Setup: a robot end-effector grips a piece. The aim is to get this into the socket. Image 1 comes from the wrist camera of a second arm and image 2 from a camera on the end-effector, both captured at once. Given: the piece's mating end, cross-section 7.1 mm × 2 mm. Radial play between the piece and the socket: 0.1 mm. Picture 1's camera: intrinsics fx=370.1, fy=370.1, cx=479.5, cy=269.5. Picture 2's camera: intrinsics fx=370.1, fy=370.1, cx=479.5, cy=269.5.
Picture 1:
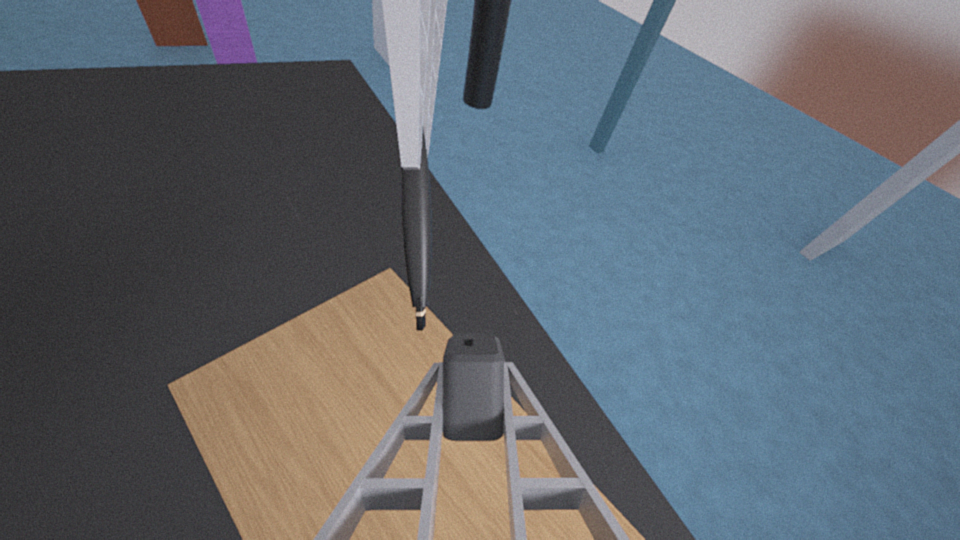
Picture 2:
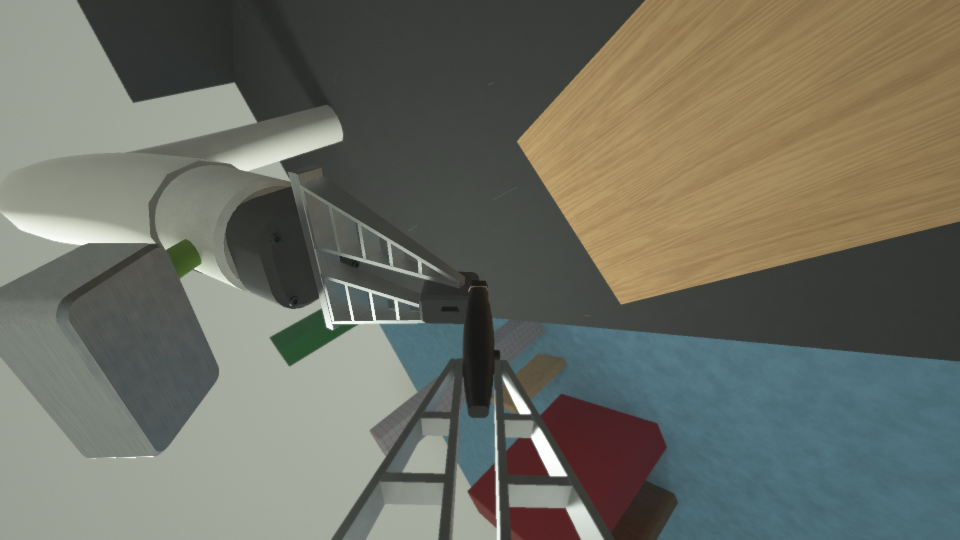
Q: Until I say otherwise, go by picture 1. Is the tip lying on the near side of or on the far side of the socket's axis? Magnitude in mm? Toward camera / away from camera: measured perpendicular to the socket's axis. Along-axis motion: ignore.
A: 12.2 mm to the far side
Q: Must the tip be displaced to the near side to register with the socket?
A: Yes
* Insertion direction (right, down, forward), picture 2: [0.01, -0.51, 0.86]
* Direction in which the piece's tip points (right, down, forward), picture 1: [0.03, 1.00, 0.05]
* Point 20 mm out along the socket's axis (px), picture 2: (445, 343)
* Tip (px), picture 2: (478, 282)
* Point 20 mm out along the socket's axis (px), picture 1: (468, 264)
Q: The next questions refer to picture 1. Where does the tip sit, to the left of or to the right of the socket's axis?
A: Left
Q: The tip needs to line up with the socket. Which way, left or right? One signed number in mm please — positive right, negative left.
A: +12.7
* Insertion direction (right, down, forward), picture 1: [-0.01, 1.00, 0.06]
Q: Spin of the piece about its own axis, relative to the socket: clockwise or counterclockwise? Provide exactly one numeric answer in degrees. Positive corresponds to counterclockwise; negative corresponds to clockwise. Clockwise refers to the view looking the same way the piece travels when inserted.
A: 0
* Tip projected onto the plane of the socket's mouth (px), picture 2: (478, 280)
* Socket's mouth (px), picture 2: (450, 309)
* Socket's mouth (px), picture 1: (467, 342)
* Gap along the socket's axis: 1.0 mm
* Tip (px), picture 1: (421, 328)
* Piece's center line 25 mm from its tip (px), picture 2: (478, 322)
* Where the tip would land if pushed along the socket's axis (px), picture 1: (421, 332)
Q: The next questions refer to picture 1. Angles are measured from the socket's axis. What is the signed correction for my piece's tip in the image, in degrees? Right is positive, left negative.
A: -2°
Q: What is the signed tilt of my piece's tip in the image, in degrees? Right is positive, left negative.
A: 2°
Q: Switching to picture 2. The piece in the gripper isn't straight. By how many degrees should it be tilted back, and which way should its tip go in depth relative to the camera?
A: 2°, tip toward the camera
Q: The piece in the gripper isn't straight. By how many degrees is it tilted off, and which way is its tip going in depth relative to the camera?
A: 2°, tip away from the camera
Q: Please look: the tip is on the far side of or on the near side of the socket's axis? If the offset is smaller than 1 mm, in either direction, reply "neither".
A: Near side
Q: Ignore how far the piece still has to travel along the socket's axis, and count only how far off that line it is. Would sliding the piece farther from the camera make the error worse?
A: No
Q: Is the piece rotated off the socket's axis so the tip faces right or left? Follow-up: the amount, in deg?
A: 1° left
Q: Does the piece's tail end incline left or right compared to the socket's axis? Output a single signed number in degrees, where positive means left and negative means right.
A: -1
